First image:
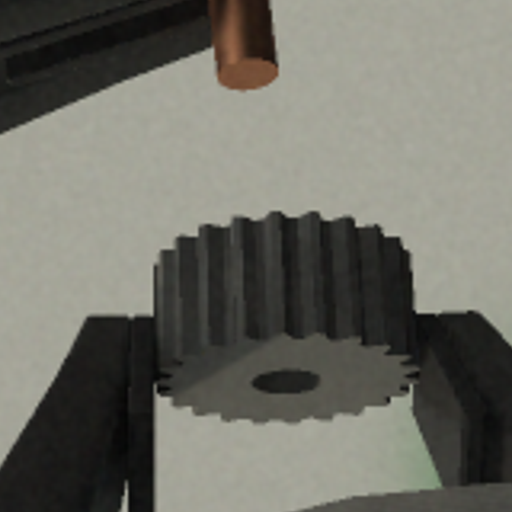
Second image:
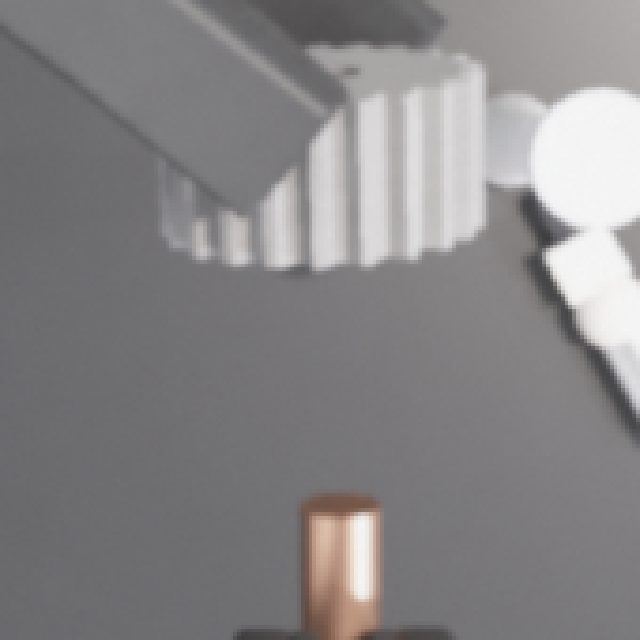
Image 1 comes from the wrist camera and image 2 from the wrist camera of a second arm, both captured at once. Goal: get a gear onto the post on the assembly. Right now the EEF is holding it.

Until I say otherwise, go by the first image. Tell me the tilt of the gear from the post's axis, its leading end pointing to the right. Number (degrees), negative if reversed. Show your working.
Leading end at [282, 266]
10 mm back along its center line: [286, 362]
If it were straight, that would be at [293, 362]
The difference has a component of 7.1 px to the left
At about 10.44 px/mm, that's 7.1 / 10.44 = 0.7 mm
Its back end leans asin(0.7 / 10) = 4° that way, so its leading end points to the right
So: 4
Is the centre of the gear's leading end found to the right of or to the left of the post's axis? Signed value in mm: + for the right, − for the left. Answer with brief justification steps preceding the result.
Leading end at [282, 266], post at [247, 75]
Gap along the axis ≈ 22.9 mm
Pushed straight on, it lands at [258, 66]
Its miss has a component of 11.5 px to the right
Scale that way ≈ 9.52 px/mm
Offset = 11.5 / 9.52 = 1.2 mm
So: 1.2
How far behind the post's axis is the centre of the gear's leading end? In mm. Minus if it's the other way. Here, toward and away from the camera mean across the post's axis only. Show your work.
The first image: leading end at [282, 266], post at [247, 75]
The second image: leading end at [322, 225], post at [340, 505]
Let g be the gap along the axis, d the offset away from the first image's camera, and s the offset to the right in the first image
s ≈ 1.2 mm
In the first image it looks 19.1 mm out along the axis: 0.87 g + 0.49 d = 19.1
In the second image it looks -1.4 mm across the axis (right is positive): 0.99 d + 0.16 s = -1.4
Solving: g = 22.9 mm, d = -1.6 mm
So: -1.6
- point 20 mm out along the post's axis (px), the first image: [267, 247]
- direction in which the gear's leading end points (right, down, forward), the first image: [-0.02, -0.89, 0.45]
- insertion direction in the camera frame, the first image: [-0.09, -0.90, 0.43]
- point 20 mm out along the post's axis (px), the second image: [339, 265]
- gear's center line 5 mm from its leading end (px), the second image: [320, 162]
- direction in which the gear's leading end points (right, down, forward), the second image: [0.05, 0.93, 0.36]
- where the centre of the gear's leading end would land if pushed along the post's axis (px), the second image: [323, 499]
